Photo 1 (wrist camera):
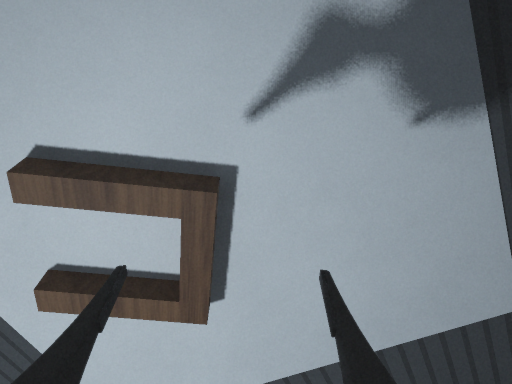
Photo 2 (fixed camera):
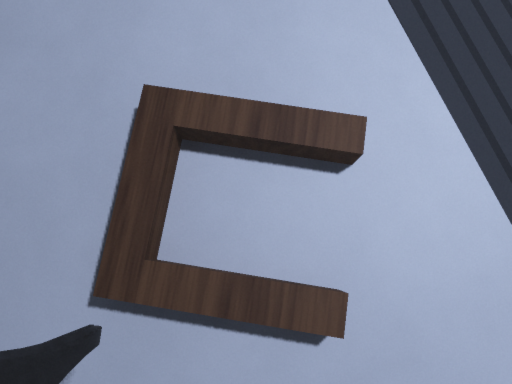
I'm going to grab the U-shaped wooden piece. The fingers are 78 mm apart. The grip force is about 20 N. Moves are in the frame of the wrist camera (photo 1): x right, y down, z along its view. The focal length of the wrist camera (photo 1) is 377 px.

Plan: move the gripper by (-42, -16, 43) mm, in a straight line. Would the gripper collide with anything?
No

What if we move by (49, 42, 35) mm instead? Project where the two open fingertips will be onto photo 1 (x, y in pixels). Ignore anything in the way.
(250, 339) and (405, 342)

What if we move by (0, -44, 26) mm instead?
(146, 164) and (310, 168)

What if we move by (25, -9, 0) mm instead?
(189, 248) and (380, 252)

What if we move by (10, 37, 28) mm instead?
(168, 334) and (330, 338)

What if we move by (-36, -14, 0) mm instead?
(38, 235) and (231, 240)

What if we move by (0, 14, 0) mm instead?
(127, 304) and (319, 308)

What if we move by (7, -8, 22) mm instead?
(159, 242) and (327, 246)
